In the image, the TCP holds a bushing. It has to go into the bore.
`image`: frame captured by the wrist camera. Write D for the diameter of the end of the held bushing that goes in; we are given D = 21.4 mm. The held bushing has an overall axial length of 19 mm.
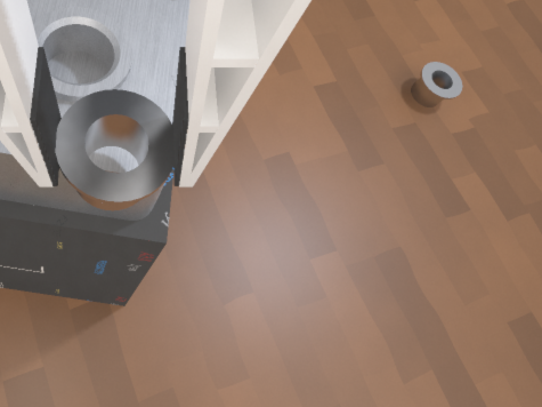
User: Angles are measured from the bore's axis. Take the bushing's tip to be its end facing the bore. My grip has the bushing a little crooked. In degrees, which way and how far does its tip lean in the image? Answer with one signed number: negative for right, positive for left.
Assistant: -1.9°
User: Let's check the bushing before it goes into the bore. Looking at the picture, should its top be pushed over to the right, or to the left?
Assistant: Right
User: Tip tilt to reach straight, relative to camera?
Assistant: 2.6° toward the camera.
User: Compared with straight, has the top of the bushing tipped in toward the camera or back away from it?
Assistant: It has tipped 2.6 degrees in toward the camera.
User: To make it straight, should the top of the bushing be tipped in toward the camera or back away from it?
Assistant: It should be tipped 2.6 degrees back away from the camera.
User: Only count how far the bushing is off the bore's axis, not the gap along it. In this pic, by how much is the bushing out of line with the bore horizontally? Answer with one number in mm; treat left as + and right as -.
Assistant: -14 mm
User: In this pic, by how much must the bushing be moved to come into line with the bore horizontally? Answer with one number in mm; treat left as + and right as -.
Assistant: +14 mm
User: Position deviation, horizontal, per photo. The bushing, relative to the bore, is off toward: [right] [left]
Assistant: Right
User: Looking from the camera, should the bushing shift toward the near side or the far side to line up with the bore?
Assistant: Far side
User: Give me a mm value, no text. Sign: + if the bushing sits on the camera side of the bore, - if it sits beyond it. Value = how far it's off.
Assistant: 39
